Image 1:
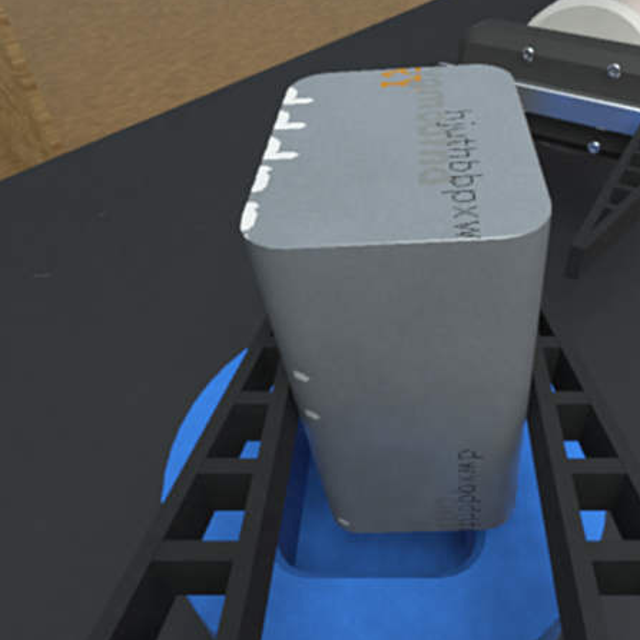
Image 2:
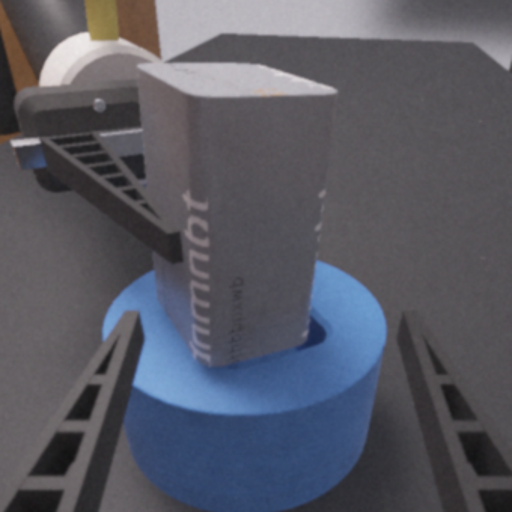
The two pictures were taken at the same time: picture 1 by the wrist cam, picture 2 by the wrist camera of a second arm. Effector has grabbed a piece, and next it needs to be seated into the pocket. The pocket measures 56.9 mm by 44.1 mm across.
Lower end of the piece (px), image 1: (421, 425)
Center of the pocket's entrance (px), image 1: (380, 451)
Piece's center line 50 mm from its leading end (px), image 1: (408, 271)
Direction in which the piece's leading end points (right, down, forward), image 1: [0.06, 0.73, 0.69]
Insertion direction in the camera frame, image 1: [0.00, 0.74, 0.68]
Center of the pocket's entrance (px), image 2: (247, 310)
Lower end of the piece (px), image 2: (228, 315)
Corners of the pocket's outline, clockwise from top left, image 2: (169, 289), (264, 265), (336, 334), (224, 370)
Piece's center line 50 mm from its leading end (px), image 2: (230, 178)
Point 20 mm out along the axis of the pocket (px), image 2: (246, 264)
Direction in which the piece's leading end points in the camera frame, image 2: [-0.06, 0.81, 0.58]
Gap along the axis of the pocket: 4 mm
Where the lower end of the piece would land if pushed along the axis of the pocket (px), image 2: (228, 324)
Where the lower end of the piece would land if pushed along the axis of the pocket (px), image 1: (421, 435)
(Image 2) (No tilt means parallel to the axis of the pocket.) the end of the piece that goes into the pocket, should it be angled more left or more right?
right
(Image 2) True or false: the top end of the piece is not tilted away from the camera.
False
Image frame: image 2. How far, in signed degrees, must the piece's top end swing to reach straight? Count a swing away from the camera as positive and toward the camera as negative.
-2°
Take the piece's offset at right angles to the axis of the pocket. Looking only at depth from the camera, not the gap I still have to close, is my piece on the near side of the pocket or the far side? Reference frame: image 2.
It's on the near side.
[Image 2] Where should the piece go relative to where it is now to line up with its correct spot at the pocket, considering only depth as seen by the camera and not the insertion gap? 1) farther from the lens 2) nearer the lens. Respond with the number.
1
